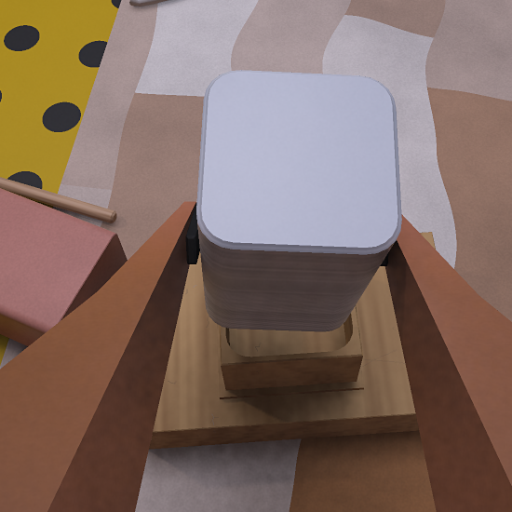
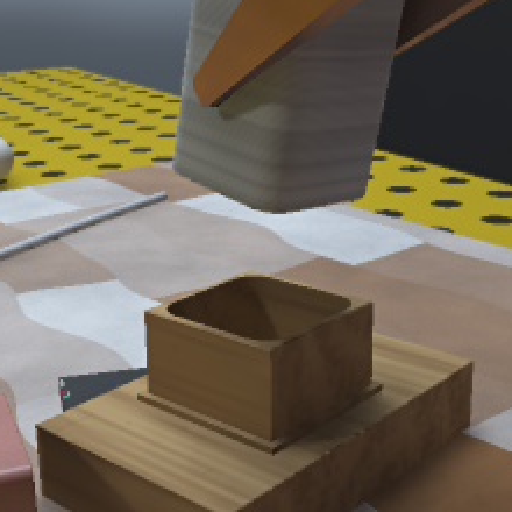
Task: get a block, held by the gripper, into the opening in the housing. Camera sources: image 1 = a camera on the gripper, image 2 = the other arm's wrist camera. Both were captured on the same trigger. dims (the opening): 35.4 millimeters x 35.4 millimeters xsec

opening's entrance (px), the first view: (286, 295)
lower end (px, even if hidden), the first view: (278, 261)
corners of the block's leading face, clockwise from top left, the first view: (214, 197), (343, 202), (346, 329), (207, 324)
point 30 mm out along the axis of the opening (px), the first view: (286, 244)
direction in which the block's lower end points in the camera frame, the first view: [-0.04, 0.39, 0.92]
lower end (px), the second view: (267, 183)
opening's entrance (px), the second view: (258, 305)
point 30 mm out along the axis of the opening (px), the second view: (257, 183)
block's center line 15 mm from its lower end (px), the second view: (278, 118)
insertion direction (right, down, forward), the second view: [0.03, 0.95, 0.30]
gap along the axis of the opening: 31 mm
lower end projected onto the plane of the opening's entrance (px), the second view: (269, 312)
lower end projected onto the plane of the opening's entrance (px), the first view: (279, 312)
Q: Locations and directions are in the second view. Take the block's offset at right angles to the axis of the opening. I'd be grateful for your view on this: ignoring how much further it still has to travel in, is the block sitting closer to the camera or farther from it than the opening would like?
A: closer
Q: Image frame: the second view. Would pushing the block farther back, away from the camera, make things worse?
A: No
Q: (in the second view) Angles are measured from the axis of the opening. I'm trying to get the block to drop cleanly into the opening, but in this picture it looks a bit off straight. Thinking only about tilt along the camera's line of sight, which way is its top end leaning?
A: Toward the camera
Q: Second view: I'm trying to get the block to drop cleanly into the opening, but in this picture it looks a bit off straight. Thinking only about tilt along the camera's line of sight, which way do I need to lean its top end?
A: Away from the camera
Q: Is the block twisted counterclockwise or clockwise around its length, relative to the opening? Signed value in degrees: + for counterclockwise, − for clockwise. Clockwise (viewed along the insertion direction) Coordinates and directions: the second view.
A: -5
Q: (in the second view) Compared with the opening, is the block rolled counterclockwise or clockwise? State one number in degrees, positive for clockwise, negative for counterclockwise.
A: 5
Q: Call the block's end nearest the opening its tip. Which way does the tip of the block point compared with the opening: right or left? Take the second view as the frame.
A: Left
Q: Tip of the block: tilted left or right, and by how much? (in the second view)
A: Left by 9°
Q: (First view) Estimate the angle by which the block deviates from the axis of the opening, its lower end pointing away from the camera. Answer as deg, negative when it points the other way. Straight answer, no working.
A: 9
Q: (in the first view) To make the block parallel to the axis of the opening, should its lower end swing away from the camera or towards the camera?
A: towards
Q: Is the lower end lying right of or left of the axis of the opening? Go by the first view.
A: left
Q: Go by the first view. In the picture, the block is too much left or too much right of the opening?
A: Too much left
